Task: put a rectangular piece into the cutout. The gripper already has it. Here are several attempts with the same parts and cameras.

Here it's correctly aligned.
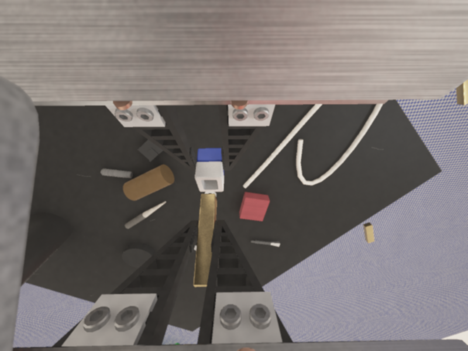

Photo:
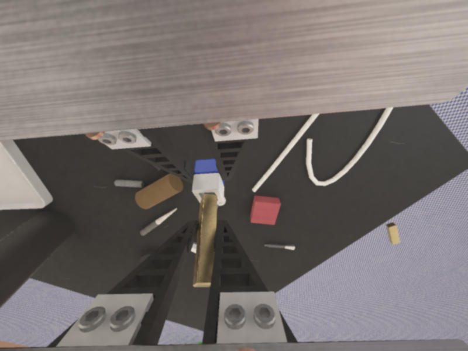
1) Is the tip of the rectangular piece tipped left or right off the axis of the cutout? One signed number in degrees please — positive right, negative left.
-0.2
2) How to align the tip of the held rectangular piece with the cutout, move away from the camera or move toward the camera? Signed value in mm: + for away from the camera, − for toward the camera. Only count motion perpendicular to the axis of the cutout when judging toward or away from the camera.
0
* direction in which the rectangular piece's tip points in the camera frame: [-0.03, -0.82, 0.57]

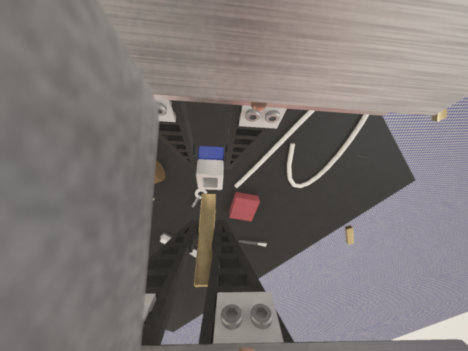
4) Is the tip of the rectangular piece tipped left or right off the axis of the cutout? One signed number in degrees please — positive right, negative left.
-0.1
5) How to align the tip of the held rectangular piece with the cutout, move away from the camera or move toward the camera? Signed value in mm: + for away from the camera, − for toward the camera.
0
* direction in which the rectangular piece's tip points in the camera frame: [-0.01, -0.87, 0.50]

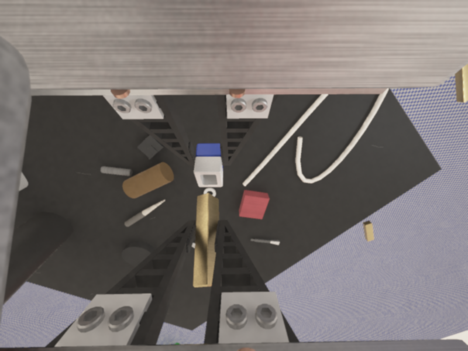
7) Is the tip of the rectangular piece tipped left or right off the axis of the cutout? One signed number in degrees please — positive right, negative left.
-2.6
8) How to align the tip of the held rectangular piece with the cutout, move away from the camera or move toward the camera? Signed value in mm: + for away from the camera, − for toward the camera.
-2
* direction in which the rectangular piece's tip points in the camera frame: [-0.06, -0.86, 0.50]

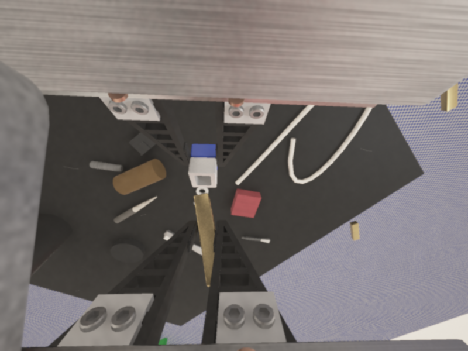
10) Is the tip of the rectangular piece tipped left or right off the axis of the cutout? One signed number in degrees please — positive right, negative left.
-12.7
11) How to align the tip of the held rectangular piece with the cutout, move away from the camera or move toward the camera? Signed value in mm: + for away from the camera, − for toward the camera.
0
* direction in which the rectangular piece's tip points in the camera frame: [-0.23, -0.85, 0.46]

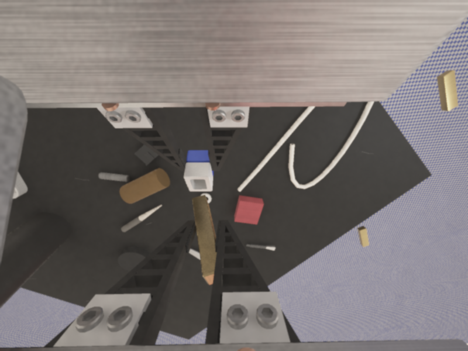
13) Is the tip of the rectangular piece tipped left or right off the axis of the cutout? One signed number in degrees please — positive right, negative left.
-11.1
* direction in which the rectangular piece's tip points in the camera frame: [-0.27, -0.64, 0.72]

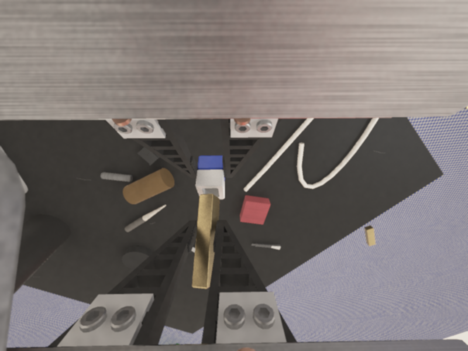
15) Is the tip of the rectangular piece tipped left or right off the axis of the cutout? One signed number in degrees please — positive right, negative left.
0.4
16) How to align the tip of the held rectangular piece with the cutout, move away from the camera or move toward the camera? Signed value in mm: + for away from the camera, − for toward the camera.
4
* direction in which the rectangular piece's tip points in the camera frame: [0.02, -0.94, 0.33]

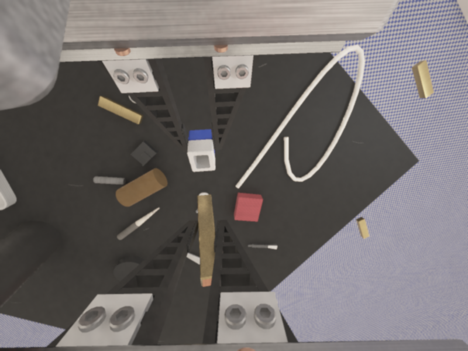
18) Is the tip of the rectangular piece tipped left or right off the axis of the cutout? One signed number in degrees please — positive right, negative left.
-3.7
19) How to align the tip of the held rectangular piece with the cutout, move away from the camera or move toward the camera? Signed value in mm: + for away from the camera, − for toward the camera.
-9
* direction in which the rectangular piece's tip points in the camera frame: [-0.17, -0.71, 0.69]
